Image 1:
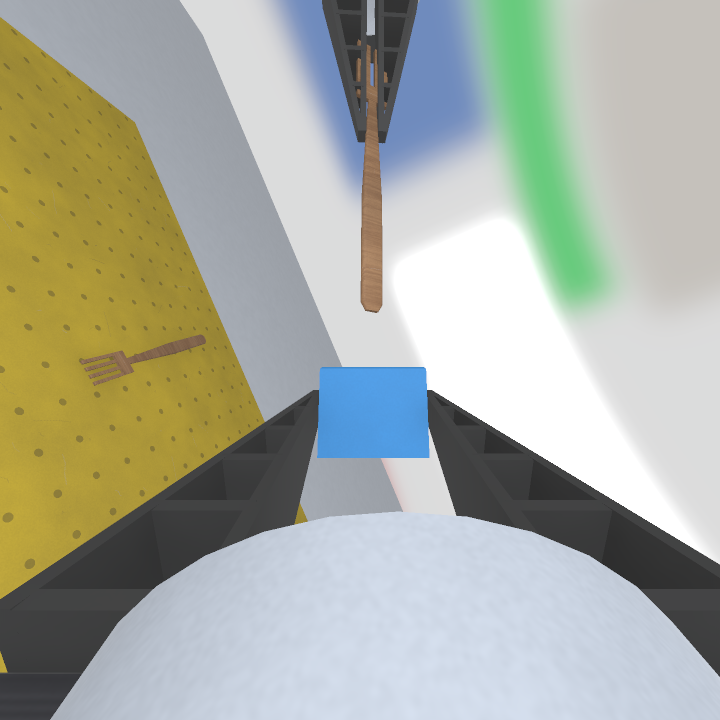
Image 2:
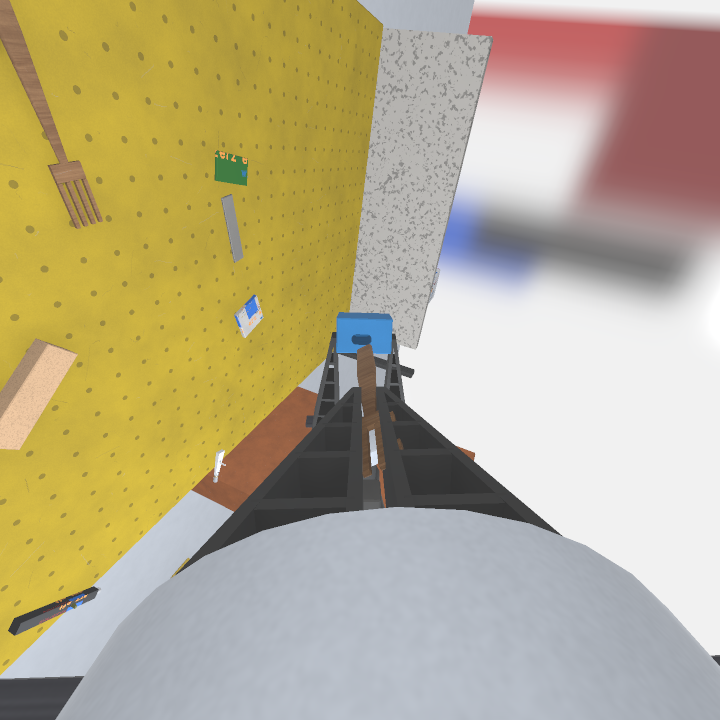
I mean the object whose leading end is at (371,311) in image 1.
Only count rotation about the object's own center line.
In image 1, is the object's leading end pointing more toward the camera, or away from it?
toward

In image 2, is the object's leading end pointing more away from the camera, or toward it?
away

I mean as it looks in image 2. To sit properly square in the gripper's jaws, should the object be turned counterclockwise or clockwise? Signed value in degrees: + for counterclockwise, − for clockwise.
-24

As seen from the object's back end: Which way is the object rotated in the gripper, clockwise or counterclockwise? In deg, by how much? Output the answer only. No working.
24° counterclockwise

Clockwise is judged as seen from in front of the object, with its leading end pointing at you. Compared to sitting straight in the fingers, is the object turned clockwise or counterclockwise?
clockwise

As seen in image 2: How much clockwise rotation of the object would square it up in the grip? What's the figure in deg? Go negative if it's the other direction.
+24
